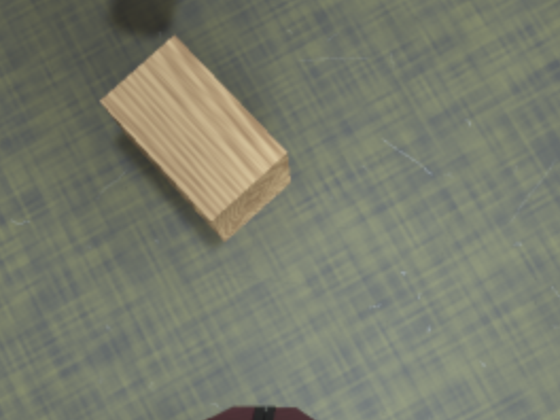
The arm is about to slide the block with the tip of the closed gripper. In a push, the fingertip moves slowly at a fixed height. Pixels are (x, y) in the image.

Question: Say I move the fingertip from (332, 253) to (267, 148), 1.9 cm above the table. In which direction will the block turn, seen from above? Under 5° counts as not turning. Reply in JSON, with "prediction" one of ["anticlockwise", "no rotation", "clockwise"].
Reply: {"prediction": "anticlockwise"}
